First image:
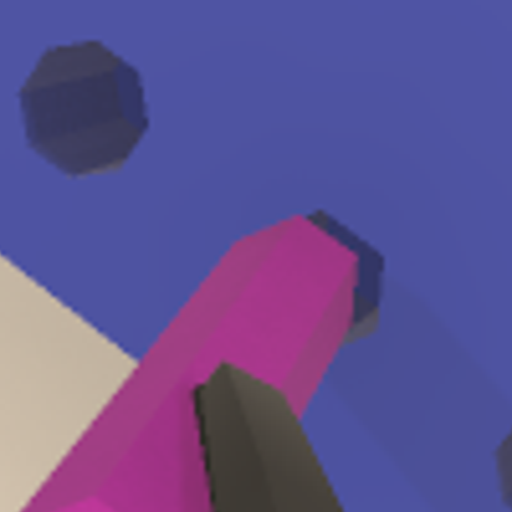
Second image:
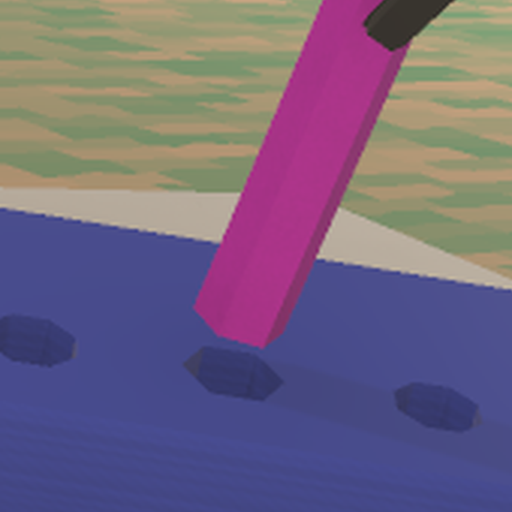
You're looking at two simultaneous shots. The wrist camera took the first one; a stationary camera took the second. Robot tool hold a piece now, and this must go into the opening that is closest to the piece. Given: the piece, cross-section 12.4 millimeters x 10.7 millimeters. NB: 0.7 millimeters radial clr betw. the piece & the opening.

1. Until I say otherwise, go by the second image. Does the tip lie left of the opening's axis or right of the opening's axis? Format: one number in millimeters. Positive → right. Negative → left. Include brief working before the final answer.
Tip at (237, 320), opening at (233, 373)
Gap along the axis ≈ 7.4 mm
Pushed straight in, it lands at (226, 367)
Its miss has a component of 8.3 px left
Scale that way ≈ 7.64 px/mm
Offset = 8.3 / 7.64 = 1.1 mm
So: -1.1
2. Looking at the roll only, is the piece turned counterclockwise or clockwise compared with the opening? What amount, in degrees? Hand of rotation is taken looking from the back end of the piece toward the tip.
clockwise, 1°
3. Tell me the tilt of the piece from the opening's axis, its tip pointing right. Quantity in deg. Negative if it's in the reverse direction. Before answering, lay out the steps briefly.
Tip at (237, 320)
30 mm back along its center line: (319, 132)
If it were straight, that would be at (287, 123)
The difference has a component of 32.8 px right
At about 8.01 px/mm, that's 32.8 / 8.01 = 4.1 mm
Its back end leans asin(4.1 / 30) = 8° that way, so its tip points left
So: -8
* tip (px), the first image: (293, 282)
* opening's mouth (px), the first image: (315, 285)
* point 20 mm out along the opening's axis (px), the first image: (251, 325)
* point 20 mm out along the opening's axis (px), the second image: (265, 245)
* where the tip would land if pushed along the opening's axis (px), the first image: (315, 268)
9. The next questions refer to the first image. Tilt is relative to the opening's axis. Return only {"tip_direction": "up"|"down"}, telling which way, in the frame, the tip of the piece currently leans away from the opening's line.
{"tip_direction": "up"}
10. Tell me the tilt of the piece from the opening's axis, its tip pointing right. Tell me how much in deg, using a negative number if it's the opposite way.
-6
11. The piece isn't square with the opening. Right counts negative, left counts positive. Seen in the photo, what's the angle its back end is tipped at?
-6°
